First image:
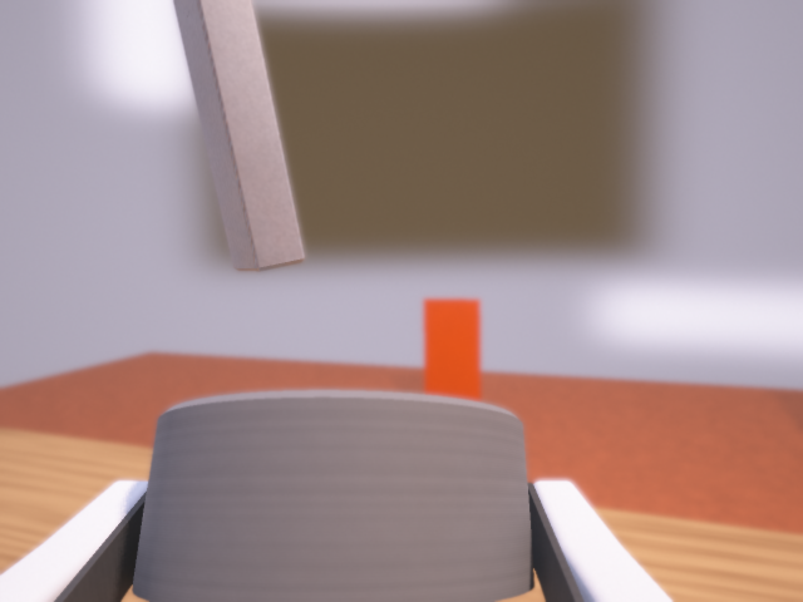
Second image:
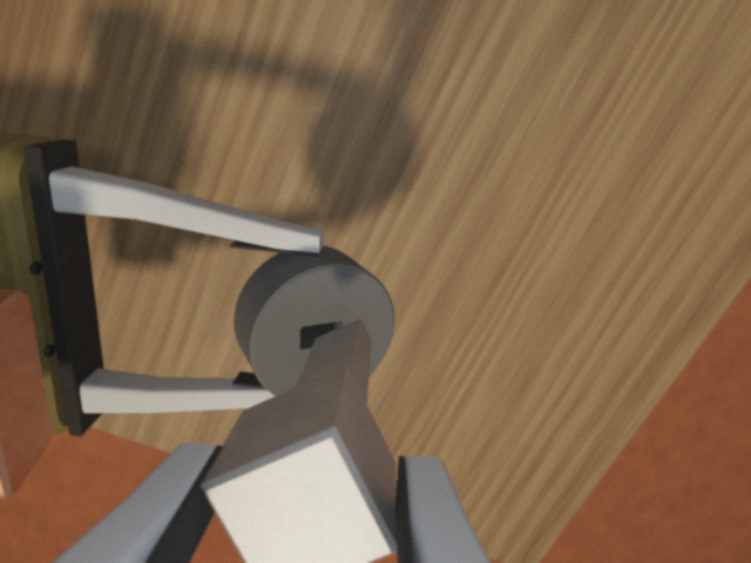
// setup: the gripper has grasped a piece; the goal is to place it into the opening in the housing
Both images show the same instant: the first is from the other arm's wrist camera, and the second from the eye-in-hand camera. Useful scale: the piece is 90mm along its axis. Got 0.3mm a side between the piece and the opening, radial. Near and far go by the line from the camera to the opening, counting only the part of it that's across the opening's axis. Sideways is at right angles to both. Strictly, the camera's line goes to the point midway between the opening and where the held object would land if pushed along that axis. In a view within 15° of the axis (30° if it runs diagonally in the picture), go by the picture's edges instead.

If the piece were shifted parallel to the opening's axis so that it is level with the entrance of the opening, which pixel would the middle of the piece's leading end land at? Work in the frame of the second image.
(313, 307)

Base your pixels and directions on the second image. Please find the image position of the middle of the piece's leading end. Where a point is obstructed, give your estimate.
(343, 339)

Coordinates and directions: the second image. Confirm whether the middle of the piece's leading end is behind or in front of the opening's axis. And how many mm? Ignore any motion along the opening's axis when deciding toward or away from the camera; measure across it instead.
in front, 12 mm

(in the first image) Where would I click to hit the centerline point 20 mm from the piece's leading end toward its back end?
(242, 149)

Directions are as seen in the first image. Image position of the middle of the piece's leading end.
(268, 267)

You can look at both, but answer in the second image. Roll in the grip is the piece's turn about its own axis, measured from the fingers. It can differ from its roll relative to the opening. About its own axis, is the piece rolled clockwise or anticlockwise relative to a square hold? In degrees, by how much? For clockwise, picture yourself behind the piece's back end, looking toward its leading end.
anticlockwise, 28°

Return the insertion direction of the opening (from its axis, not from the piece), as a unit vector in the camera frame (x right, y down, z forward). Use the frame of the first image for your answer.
[0.00, 0.94, -0.34]

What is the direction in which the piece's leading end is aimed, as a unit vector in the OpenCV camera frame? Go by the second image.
[0.01, -0.20, 0.98]

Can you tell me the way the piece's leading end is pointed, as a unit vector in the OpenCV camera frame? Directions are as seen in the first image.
[0.17, 0.97, 0.16]

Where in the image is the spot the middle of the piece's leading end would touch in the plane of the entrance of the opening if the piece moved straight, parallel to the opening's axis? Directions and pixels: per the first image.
(255, 416)

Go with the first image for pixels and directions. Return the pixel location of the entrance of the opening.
(333, 420)

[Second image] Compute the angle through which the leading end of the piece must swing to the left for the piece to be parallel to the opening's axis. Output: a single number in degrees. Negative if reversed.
16

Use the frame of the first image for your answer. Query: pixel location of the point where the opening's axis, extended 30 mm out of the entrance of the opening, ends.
(340, 253)

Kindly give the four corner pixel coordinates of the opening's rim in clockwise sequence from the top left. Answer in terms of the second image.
(301, 327), (343, 320), (342, 342), (300, 349)

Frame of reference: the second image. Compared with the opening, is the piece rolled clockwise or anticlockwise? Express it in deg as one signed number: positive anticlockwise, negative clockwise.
27

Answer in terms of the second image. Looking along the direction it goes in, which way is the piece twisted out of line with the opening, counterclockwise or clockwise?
It's twisted 27° counterclockwise out of line.

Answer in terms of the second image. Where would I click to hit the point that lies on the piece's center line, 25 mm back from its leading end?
(336, 367)

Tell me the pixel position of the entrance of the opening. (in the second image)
(322, 335)

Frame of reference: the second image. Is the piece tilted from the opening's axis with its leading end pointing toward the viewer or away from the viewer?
away
